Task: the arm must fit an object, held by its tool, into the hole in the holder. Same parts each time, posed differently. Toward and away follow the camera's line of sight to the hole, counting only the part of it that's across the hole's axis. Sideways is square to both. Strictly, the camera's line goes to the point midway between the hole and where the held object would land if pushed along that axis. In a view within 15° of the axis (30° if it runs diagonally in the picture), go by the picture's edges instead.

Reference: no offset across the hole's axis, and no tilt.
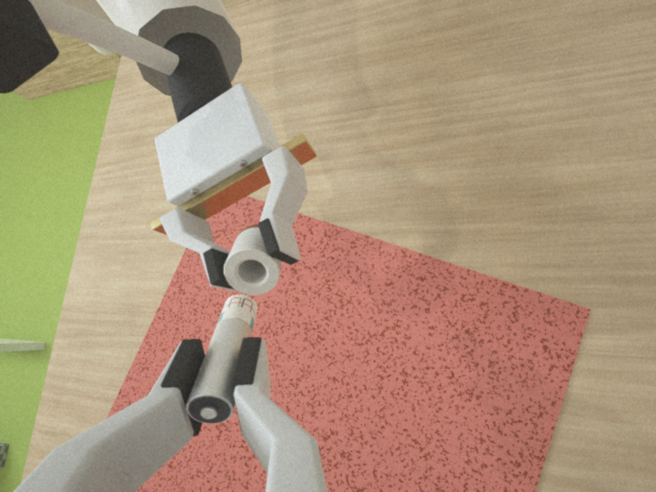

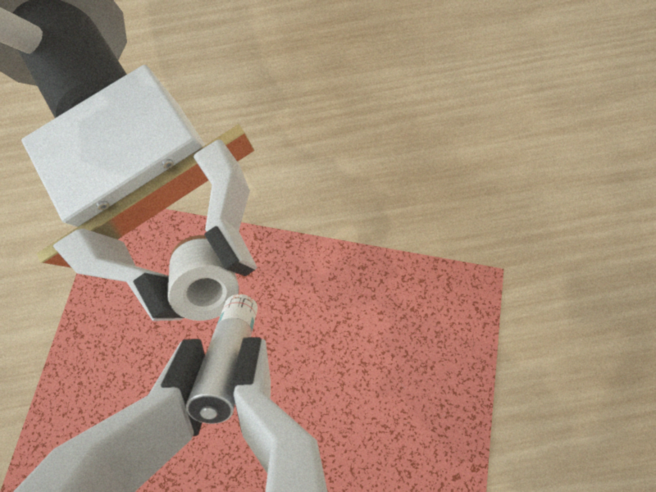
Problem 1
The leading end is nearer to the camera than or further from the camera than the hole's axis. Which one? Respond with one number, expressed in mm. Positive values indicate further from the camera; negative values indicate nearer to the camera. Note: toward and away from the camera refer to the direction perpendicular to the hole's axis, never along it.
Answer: 7.7
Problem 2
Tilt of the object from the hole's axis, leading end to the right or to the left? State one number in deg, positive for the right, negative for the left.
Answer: 20
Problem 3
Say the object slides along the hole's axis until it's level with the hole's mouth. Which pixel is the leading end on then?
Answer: (239, 301)
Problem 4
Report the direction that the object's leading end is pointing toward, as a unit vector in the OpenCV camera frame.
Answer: [-0.04, -0.47, 0.88]

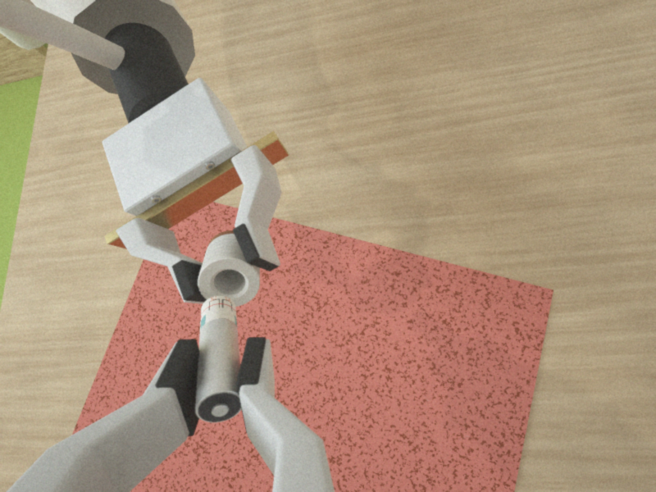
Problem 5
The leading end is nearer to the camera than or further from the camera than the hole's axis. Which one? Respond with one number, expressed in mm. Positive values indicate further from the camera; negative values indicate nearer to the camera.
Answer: 3.4
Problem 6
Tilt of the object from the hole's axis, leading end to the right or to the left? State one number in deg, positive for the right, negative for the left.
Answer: -6
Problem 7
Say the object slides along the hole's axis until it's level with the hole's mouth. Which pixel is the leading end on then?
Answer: (222, 289)
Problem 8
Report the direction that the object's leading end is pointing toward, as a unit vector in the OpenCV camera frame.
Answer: [-0.30, -0.45, 0.84]

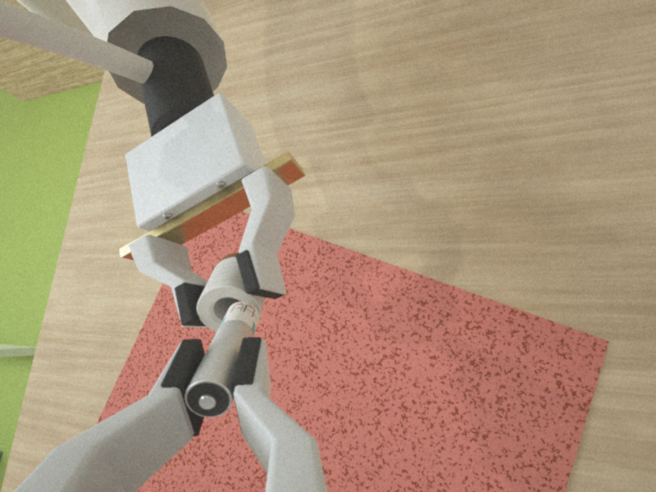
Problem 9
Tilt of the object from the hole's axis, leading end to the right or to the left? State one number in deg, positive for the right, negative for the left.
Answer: 4
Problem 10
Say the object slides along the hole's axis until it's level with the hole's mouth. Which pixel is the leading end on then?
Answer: (244, 313)
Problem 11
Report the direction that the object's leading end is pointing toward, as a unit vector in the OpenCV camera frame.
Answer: [-0.03, -0.32, 0.95]

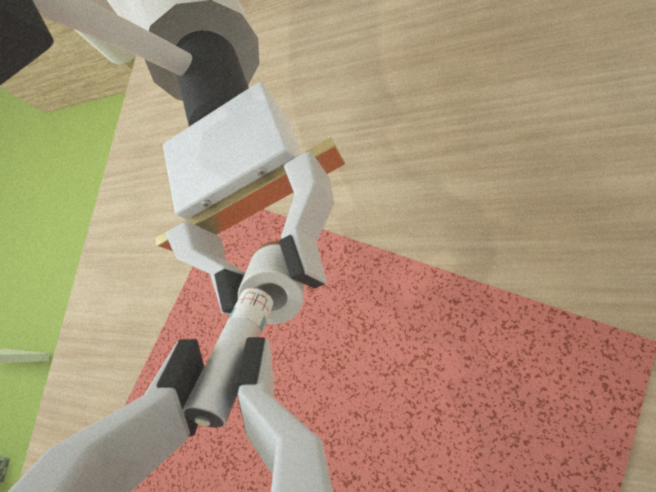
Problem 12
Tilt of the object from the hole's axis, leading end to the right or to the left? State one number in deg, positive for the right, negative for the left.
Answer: 6
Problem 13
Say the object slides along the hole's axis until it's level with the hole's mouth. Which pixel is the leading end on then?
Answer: (258, 296)
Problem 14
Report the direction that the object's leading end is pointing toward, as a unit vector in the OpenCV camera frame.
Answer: [0.17, -0.63, 0.76]

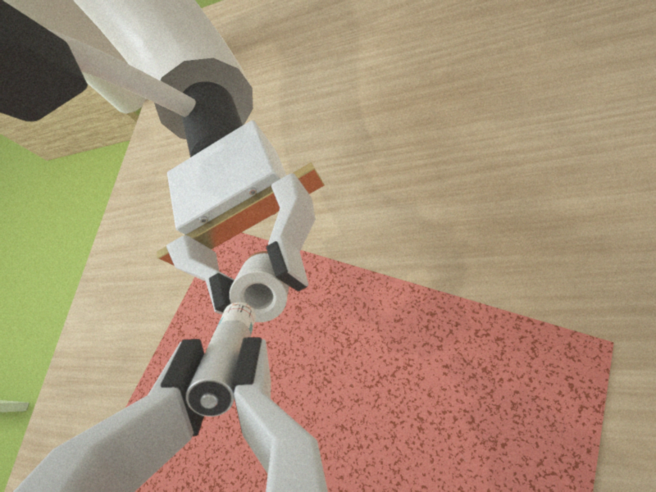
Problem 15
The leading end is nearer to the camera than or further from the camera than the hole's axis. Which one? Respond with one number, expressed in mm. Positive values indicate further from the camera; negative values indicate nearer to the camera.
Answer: 2.8
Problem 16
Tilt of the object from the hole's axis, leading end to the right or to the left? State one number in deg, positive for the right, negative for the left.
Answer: -2
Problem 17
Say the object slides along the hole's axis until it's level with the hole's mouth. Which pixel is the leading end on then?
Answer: (246, 299)
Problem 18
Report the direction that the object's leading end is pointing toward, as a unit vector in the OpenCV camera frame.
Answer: [-0.08, -0.30, 0.95]

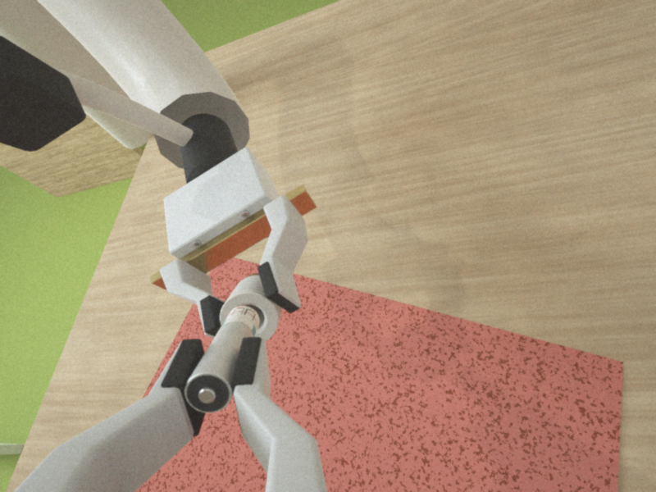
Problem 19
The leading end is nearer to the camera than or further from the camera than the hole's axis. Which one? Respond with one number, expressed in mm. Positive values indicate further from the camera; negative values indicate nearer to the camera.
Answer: -4.5
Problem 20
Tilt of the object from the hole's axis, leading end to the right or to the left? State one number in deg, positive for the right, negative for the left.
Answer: 0
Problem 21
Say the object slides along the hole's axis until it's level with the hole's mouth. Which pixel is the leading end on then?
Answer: (248, 310)
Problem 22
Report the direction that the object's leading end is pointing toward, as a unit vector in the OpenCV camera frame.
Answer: [-0.04, -0.23, 0.97]

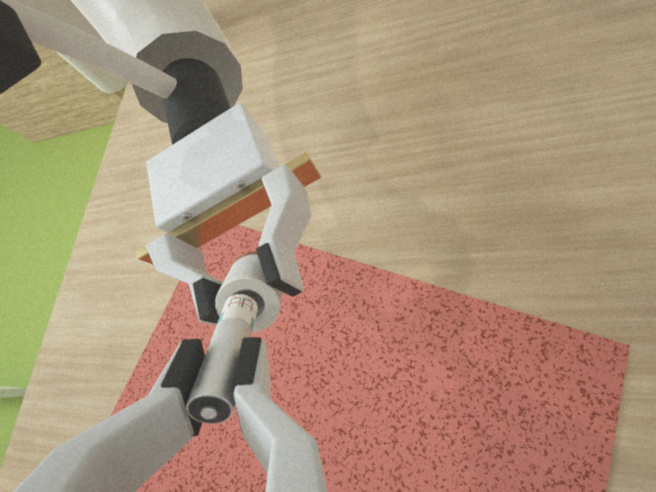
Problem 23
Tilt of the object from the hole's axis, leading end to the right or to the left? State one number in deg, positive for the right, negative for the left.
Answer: -2
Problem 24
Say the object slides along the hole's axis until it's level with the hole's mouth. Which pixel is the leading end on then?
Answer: (241, 305)
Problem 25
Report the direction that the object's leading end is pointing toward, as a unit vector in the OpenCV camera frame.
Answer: [-0.04, -0.47, 0.88]
